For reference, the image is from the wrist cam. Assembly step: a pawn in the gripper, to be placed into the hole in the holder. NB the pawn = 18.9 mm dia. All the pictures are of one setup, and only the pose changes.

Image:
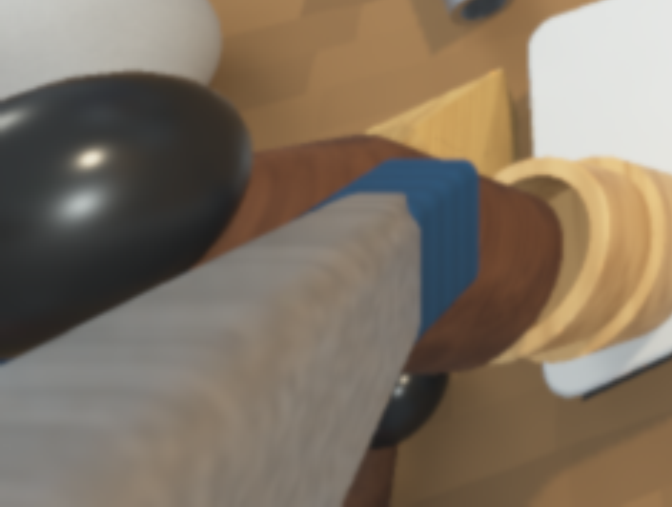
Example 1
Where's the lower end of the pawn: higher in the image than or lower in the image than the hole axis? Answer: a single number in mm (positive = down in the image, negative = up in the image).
2.5
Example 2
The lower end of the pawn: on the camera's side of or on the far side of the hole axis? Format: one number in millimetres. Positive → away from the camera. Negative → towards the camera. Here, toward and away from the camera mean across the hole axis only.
-0.1
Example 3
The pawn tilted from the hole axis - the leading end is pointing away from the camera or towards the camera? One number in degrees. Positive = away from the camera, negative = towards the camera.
-3
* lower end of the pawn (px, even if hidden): (490, 276)
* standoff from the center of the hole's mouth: 6.2 mm

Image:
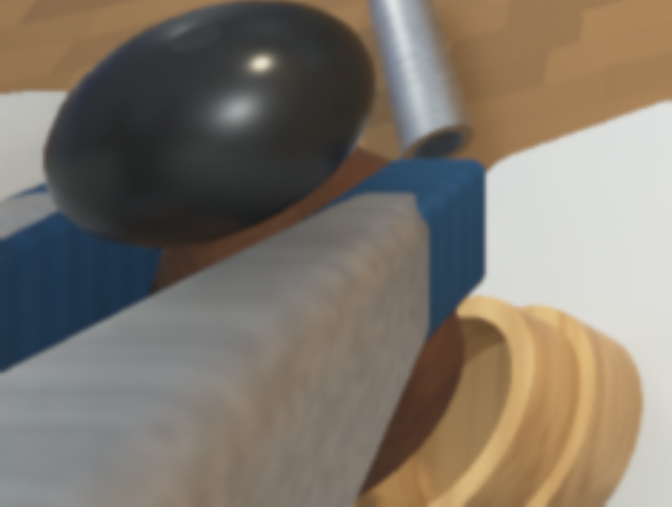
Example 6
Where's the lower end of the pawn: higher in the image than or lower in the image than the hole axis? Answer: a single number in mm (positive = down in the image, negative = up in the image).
0.1
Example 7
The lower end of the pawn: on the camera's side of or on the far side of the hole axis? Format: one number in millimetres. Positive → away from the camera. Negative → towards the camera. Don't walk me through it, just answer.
0.0
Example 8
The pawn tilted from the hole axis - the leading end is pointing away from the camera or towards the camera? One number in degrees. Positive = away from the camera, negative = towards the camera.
11
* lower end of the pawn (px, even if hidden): (365, 396)
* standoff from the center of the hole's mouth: 14.5 mm

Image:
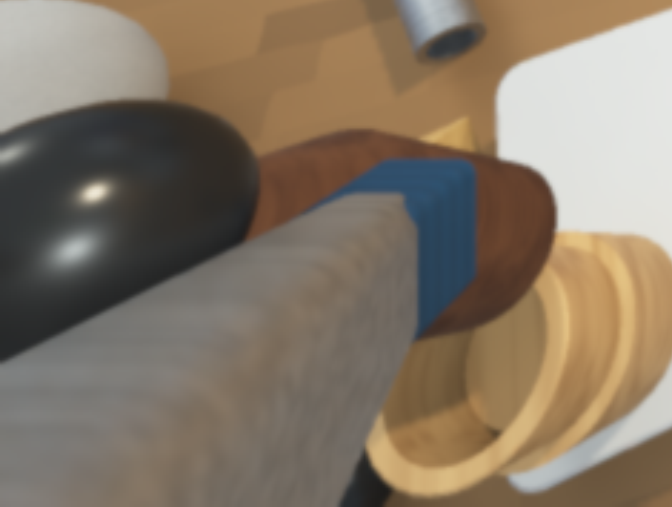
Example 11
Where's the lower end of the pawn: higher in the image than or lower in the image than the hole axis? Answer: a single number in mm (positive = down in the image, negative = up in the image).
-12.5
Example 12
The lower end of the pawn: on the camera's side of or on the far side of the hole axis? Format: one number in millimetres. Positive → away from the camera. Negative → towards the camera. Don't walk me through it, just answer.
0.3
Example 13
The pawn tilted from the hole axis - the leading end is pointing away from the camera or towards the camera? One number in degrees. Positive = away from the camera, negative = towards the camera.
1
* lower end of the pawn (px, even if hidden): (484, 241)
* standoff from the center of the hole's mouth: 1.6 mm

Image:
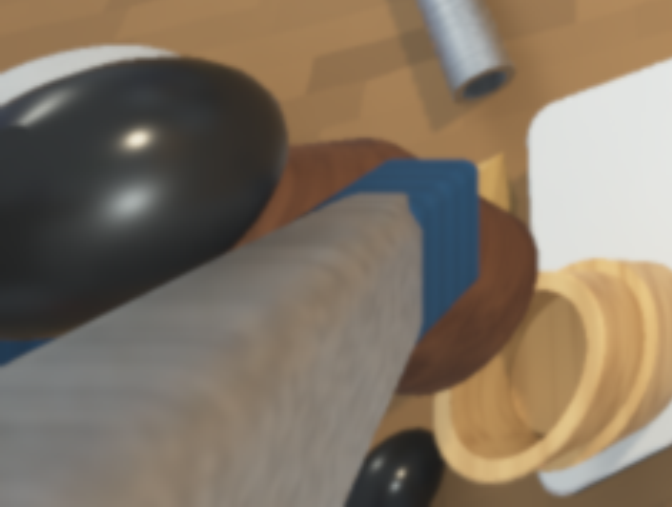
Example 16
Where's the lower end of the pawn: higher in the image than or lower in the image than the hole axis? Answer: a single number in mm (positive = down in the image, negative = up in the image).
-9.0
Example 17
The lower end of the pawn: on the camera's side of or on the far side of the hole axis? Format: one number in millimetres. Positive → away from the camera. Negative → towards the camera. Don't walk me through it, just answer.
-1.5
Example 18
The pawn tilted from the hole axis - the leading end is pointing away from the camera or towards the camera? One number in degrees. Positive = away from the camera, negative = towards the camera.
4
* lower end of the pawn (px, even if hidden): (459, 296)
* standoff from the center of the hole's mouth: 22.9 mm

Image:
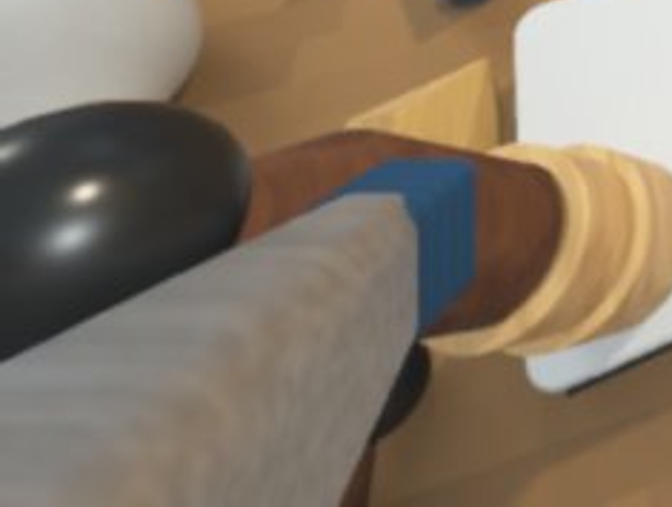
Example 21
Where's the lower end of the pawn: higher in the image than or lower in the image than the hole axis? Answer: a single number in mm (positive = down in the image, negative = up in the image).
0.0
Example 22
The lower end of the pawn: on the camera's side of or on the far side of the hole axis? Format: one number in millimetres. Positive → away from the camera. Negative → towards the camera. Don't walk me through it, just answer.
0.0
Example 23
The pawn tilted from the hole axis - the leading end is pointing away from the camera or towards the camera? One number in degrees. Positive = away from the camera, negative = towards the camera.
0
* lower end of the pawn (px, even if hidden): (491, 241)
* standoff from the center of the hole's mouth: 0.9 mm

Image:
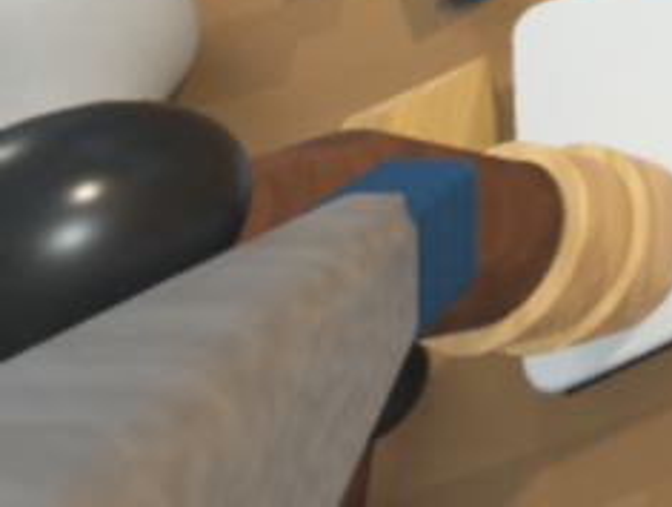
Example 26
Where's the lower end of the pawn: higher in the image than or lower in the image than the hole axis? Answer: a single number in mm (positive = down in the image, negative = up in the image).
0.1
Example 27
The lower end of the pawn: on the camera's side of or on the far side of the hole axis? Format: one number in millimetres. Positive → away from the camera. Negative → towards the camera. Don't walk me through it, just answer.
0.0
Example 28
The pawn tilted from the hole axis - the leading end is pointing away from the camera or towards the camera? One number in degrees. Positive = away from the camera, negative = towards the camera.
0
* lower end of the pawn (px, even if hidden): (491, 241)
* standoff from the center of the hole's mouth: 0.2 mm

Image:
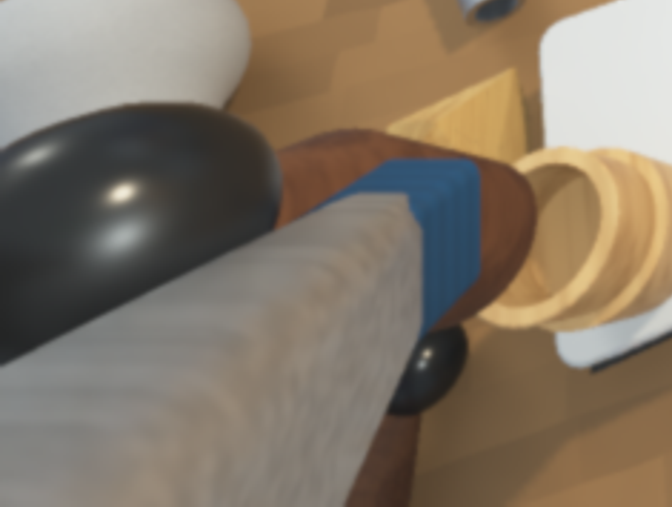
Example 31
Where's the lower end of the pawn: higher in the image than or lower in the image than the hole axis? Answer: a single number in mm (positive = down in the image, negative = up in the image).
1.2
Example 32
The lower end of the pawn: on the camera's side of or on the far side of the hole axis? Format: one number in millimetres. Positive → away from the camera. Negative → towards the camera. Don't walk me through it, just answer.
1.5
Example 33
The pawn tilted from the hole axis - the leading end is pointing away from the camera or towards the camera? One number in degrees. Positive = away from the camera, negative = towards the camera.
7
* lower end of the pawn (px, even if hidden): (461, 239)
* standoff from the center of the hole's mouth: 17.1 mm

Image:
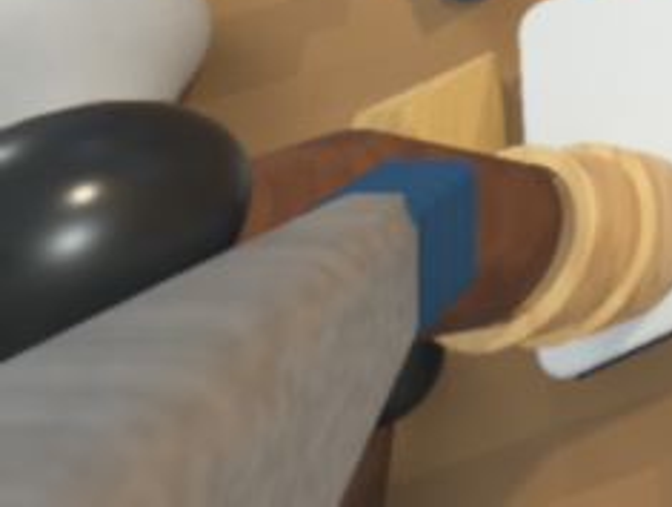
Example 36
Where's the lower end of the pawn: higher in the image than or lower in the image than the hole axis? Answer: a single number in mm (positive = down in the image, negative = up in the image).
-0.1
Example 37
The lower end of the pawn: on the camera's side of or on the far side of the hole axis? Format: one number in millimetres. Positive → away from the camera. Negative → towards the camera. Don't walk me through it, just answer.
0.0
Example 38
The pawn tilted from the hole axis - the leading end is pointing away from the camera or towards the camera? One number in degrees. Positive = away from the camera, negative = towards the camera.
0
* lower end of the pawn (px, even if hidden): (491, 241)
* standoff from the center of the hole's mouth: 3.3 mm
